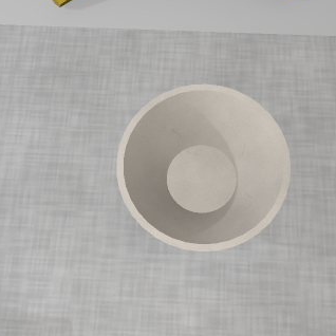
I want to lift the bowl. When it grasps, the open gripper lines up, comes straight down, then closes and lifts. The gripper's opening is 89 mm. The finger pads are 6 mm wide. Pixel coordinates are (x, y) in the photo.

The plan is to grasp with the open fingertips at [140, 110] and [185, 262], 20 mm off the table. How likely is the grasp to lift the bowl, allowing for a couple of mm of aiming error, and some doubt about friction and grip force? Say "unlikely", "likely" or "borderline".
borderline
